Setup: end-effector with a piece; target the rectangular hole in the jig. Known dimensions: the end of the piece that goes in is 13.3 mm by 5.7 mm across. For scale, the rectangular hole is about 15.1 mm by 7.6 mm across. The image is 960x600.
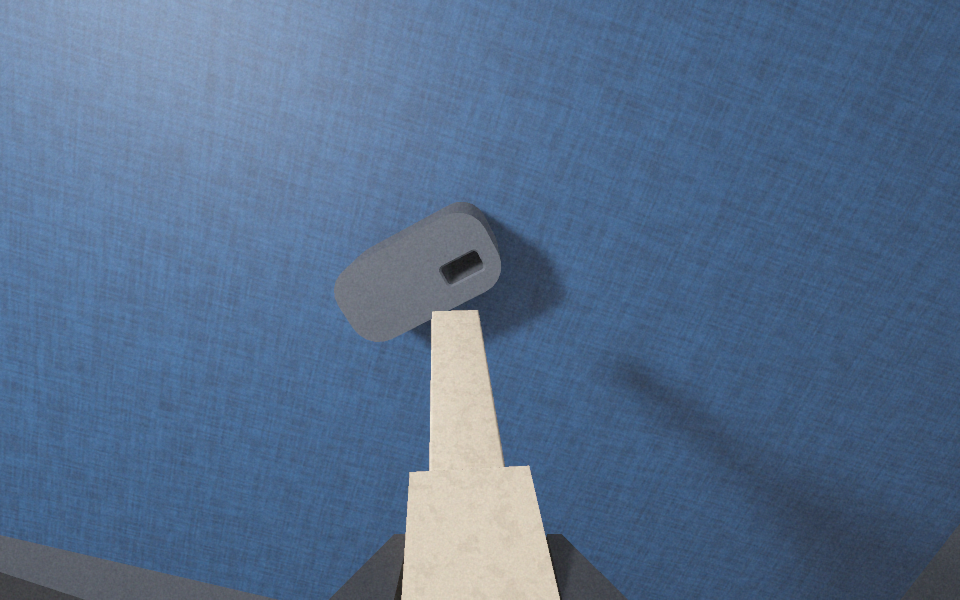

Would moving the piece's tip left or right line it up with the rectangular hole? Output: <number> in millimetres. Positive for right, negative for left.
1

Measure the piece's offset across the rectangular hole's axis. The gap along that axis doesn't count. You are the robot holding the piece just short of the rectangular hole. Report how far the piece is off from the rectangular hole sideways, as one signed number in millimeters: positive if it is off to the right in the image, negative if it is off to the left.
-1 mm

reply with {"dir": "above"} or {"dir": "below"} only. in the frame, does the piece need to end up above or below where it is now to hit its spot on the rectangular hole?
{"dir": "above"}

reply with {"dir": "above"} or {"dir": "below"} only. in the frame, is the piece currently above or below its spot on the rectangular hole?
{"dir": "below"}

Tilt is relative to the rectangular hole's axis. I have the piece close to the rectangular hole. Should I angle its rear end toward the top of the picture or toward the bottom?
Top

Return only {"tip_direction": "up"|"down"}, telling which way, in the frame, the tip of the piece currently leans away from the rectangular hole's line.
{"tip_direction": "up"}

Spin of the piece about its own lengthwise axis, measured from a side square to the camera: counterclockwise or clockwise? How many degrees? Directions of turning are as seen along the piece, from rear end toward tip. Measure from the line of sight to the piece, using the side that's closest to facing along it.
clockwise, 3 degrees

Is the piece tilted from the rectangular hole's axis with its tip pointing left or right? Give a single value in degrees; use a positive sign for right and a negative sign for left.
-4

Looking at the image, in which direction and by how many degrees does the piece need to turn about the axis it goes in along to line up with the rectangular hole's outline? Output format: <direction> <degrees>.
counterclockwise 28

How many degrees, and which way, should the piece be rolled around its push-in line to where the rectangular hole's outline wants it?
28° counterclockwise.
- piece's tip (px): [455, 319]
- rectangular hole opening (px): [462, 268]
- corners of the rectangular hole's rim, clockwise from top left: [439, 268], [475, 250], [485, 267], [449, 286]
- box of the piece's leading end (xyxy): [431, 309, 478, 329]
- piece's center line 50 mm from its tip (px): [464, 441]
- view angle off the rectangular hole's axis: 14 degrees
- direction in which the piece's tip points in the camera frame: [-0.08, -0.44, 0.89]
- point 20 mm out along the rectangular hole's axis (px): [460, 283]
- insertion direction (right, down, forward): [0.00, -0.31, 0.95]

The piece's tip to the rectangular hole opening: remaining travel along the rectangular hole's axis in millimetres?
Can't tell exactly from nearly end-on: about 40 to 59 mm. A look from the side would settle it.
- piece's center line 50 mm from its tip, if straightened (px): [443, 411]
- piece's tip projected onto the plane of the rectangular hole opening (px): [460, 278]
